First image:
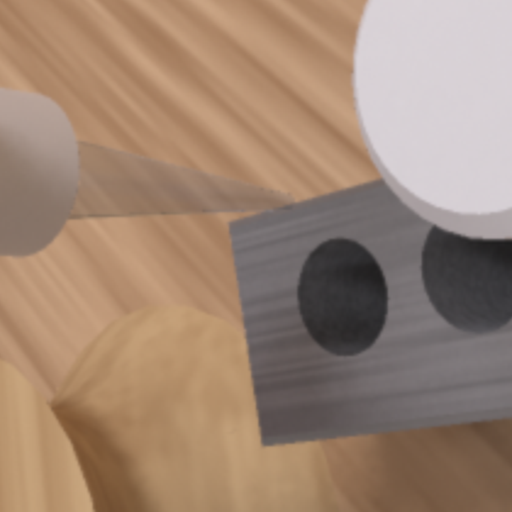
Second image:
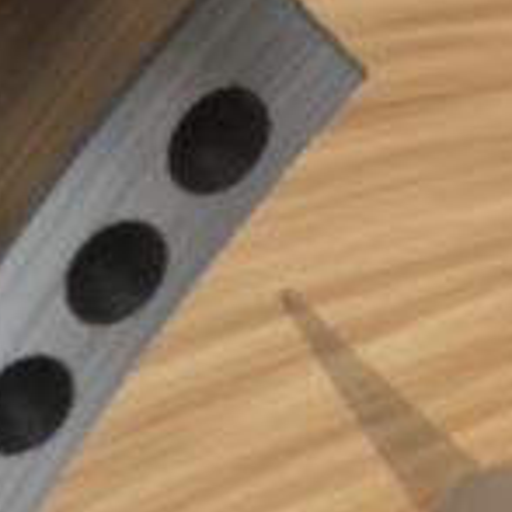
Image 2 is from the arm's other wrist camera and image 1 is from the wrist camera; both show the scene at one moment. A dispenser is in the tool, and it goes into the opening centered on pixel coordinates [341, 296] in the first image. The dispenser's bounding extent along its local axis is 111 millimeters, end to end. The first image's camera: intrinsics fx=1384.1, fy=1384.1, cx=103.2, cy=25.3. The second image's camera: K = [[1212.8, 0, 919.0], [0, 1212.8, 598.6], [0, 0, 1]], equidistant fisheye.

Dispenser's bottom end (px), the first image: (289, 201)
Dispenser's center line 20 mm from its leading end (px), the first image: (156, 188)
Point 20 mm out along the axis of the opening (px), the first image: (215, 302)
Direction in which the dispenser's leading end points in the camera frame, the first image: [0.71, 0.15, 0.68]
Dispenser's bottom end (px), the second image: (284, 293)
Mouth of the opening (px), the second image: (219, 141)
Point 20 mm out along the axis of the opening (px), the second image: (308, 225)
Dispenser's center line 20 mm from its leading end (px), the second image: (379, 409)
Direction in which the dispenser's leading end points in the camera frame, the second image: [-0.71, -0.68, 0.18]
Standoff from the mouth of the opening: 14.7 mm
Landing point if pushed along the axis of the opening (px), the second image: (222, 230)
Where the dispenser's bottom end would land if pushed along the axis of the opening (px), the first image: (379, 203)
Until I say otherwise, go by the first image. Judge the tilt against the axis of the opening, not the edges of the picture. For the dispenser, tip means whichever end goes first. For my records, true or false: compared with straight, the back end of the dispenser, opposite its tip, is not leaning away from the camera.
True
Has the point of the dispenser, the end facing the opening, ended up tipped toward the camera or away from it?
Away from it
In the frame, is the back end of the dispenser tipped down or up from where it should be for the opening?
up
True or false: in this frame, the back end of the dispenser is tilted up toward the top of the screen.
True
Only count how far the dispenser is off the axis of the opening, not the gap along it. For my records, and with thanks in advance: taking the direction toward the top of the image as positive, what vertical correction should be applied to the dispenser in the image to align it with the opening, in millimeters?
-10.2 mm
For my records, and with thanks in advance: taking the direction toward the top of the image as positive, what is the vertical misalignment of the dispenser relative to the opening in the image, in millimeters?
+10.2 mm
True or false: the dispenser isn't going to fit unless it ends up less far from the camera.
False
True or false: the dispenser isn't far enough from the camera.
True
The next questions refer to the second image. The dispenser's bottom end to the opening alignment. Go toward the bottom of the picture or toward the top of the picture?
Up
